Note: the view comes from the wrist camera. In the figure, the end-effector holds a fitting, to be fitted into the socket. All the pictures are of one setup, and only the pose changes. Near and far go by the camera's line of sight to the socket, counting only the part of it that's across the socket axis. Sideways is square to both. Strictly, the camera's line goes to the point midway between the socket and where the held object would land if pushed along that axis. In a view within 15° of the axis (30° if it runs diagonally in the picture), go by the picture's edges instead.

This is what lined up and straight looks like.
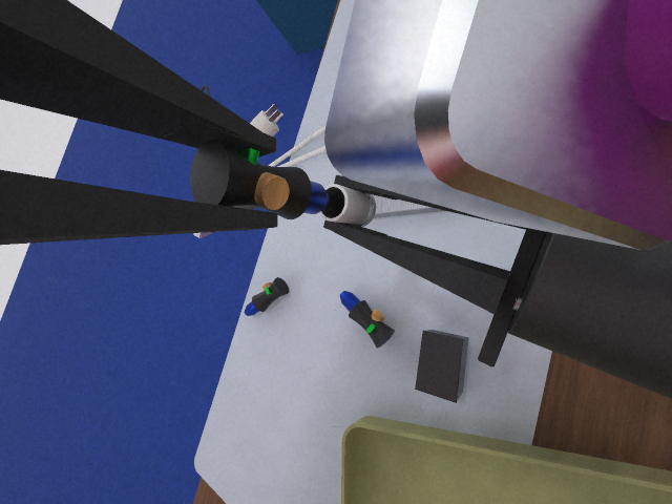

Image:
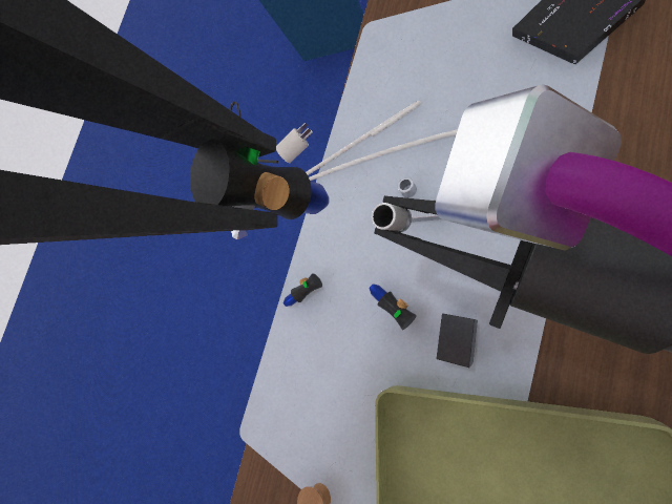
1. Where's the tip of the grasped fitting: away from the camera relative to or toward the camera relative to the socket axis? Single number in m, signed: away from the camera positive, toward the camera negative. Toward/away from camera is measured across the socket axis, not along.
-0.0035
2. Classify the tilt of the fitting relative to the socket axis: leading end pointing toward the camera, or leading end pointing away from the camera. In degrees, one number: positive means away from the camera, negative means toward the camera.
0
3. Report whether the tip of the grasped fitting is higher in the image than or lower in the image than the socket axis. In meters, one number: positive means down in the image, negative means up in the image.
-0.0012
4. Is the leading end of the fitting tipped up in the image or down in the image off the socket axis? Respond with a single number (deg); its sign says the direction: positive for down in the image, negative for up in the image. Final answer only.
0
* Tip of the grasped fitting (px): (322,200)
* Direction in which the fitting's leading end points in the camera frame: [0.58, -0.01, 0.82]
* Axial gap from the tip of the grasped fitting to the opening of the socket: 0.0690 m

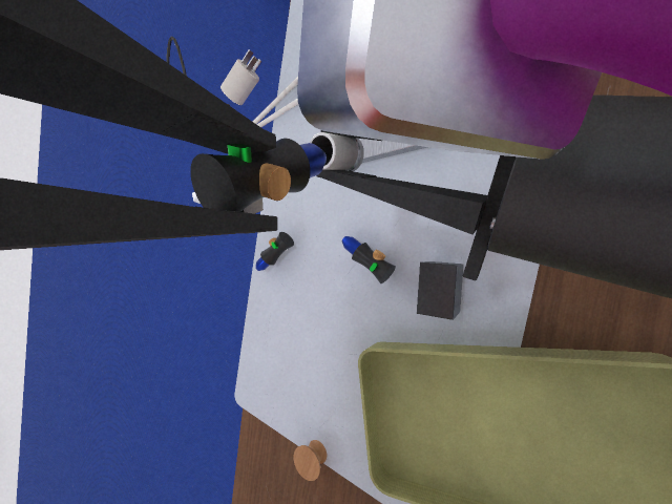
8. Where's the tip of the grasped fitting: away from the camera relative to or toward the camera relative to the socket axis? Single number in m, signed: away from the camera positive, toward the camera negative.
-0.0107
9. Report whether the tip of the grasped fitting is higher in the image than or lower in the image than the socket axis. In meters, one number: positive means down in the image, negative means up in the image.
0.0027
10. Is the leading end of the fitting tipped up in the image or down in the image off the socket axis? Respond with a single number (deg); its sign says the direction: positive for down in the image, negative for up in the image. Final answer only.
-12
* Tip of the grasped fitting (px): (319,157)
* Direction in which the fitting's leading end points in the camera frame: [0.54, -0.42, 0.73]
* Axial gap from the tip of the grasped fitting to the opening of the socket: 0.0141 m

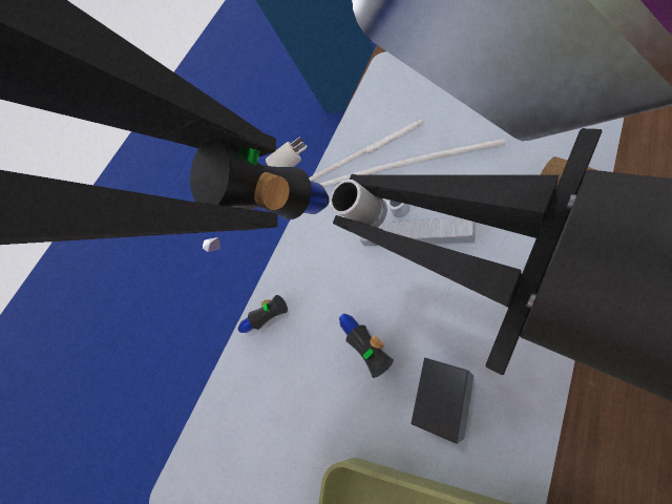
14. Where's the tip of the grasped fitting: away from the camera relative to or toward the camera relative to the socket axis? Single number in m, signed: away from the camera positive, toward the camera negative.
0.0005
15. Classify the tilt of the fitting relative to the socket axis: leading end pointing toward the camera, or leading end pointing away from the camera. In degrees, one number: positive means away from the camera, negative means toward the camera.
7
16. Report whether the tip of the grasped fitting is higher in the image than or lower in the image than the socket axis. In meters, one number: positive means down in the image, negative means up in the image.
0.0067
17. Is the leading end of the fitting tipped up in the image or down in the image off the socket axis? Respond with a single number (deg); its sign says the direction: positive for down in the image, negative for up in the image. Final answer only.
-10
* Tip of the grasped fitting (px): (322,200)
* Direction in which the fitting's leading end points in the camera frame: [0.58, -0.01, 0.82]
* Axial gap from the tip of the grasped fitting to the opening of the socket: 0.0107 m

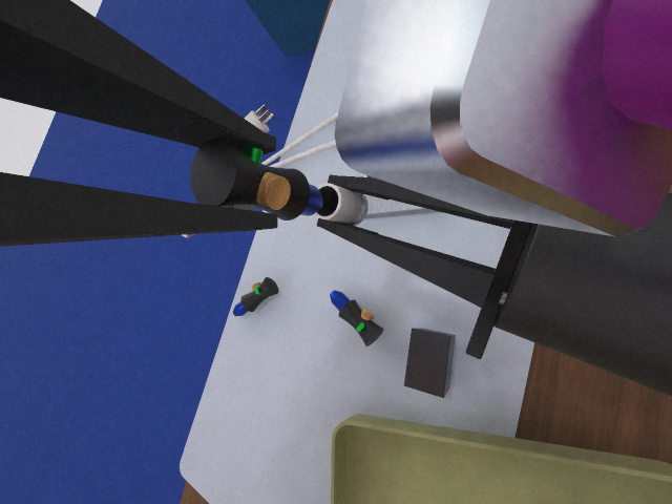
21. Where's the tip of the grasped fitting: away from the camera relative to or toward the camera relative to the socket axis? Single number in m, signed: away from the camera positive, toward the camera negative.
-0.0009
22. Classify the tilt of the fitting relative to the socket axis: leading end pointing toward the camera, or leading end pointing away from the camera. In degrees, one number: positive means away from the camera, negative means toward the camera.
3
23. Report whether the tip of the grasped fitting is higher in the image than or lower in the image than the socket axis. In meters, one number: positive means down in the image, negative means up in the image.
0.0017
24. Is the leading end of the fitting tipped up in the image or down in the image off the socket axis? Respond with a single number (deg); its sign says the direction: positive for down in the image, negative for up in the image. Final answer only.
1
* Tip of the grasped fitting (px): (316,202)
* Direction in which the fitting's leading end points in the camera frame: [0.50, 0.01, 0.87]
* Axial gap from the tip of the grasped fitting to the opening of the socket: 0.0077 m

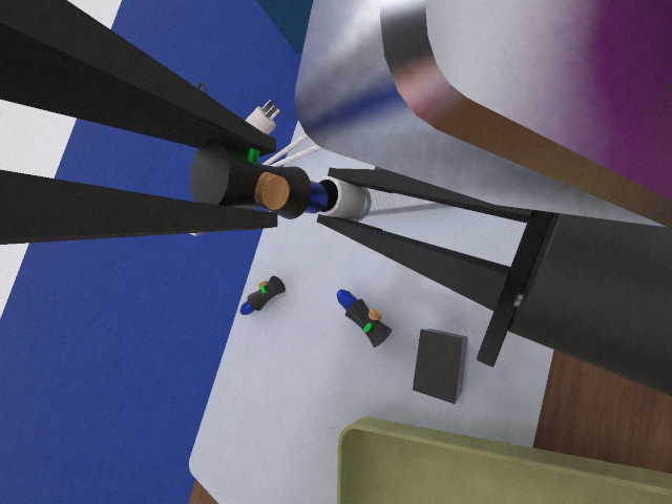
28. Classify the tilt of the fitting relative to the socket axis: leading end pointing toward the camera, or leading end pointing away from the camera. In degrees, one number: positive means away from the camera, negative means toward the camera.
0
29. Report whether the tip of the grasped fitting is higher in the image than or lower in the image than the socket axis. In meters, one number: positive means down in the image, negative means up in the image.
0.0021
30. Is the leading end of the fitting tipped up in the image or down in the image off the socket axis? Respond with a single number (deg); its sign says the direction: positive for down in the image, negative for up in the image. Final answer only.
0
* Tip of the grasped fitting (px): (322,200)
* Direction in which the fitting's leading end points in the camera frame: [0.58, -0.01, 0.82]
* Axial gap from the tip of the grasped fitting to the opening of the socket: 0.0009 m

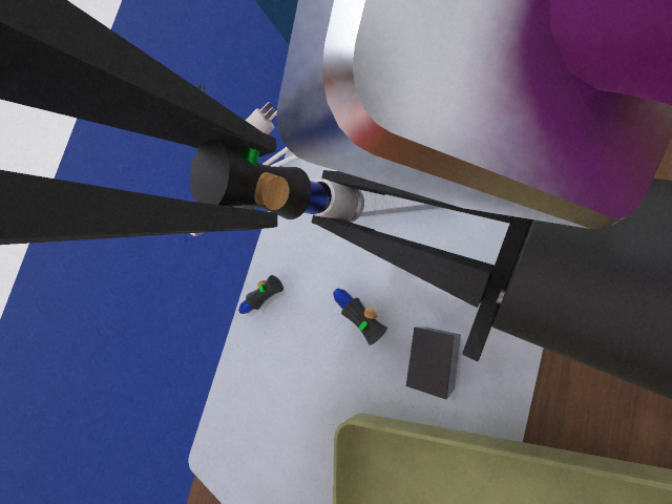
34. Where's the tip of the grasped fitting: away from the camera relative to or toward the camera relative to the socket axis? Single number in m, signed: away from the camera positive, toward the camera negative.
-0.0052
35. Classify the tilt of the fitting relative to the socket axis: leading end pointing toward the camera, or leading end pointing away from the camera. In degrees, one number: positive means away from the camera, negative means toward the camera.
0
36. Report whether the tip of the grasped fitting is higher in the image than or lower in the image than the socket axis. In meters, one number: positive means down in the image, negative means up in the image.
0.0010
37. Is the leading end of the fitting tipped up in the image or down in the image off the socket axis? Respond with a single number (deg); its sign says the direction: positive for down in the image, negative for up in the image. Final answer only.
0
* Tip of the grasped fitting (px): (322,200)
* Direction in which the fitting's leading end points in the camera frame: [0.58, -0.01, 0.82]
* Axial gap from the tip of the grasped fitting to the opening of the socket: 0.0031 m

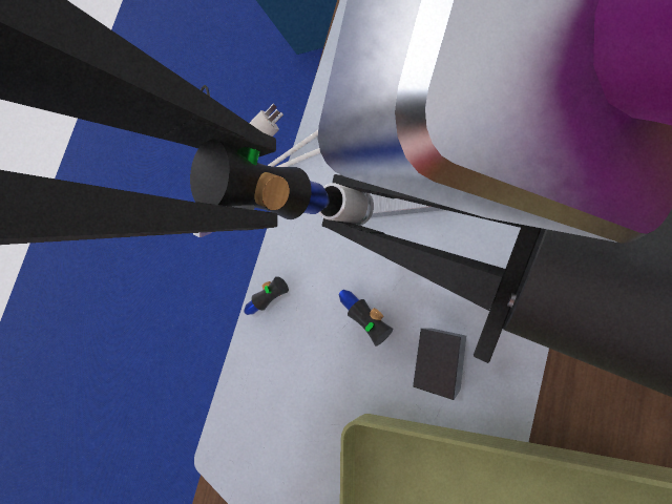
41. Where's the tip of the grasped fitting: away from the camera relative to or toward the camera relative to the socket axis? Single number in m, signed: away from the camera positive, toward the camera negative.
-0.0019
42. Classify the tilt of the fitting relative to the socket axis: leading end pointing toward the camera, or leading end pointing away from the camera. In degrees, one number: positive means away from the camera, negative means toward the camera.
0
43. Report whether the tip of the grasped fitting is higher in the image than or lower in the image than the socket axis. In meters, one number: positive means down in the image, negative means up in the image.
0.0004
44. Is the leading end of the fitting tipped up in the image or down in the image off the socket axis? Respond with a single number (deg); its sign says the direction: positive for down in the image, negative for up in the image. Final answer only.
0
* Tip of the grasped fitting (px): (322,200)
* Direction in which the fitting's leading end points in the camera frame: [0.58, -0.01, 0.82]
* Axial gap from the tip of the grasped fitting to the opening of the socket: 0.0077 m
